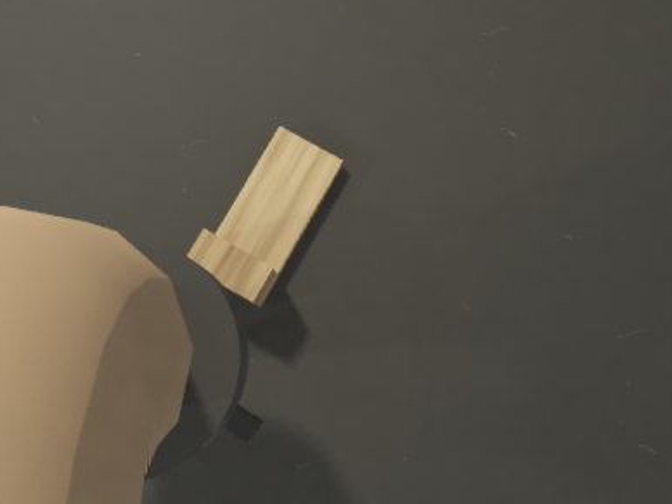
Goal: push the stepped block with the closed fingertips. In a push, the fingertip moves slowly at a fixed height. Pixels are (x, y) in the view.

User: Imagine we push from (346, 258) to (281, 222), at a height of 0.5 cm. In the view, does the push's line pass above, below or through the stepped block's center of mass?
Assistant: Above it

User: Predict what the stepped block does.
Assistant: It slides, and turns counterclockwise by about 20° (seen from above).
